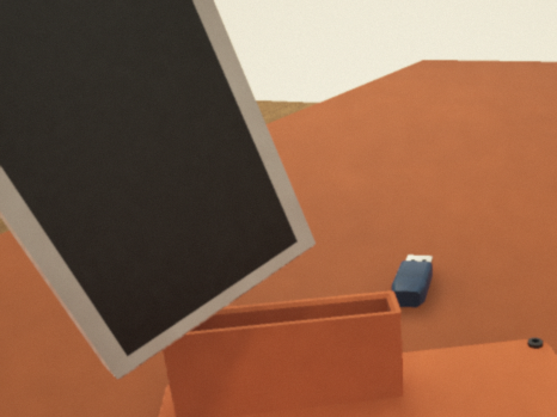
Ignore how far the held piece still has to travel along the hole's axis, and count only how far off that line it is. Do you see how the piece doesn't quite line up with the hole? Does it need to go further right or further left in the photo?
It needs to go further right.

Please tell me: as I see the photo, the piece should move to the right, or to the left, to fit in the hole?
To the right

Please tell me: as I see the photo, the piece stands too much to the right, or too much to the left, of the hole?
Too much to the left

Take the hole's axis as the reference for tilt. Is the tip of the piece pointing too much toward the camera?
No

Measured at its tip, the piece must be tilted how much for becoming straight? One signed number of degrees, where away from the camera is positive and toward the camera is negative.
-6°

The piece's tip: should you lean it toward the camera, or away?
toward

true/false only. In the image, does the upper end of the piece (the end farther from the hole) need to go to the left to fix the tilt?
false

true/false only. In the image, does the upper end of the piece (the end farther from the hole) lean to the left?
true

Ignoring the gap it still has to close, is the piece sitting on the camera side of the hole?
Yes

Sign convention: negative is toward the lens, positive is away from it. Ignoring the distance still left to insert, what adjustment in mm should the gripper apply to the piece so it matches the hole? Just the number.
13

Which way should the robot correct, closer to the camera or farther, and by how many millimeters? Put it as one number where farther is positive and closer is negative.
+13 mm

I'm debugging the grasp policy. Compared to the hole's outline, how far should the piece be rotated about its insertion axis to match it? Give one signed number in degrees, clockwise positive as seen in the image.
31°

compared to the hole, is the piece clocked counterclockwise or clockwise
counterclockwise

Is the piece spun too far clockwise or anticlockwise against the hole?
anticlockwise
